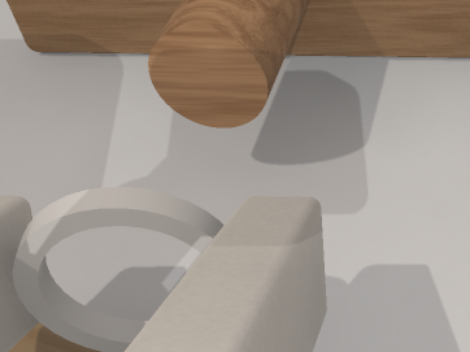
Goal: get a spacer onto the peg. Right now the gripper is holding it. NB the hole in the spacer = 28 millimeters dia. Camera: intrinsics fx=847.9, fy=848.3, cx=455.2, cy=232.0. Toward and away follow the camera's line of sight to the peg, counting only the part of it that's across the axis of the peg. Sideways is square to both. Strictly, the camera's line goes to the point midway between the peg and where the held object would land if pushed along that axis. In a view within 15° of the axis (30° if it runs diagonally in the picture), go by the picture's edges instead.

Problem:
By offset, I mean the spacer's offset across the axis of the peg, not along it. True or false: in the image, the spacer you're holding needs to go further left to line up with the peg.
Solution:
True

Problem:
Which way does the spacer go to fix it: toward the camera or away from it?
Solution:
Toward the camera, 5.2 mm.

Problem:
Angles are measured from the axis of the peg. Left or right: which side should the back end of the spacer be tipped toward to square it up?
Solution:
Left

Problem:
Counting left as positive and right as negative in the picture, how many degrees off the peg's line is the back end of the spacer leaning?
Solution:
-10°

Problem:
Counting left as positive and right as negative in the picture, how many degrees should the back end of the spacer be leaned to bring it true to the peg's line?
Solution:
10°

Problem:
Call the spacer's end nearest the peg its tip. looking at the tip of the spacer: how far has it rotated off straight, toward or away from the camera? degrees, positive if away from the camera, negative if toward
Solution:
+6°
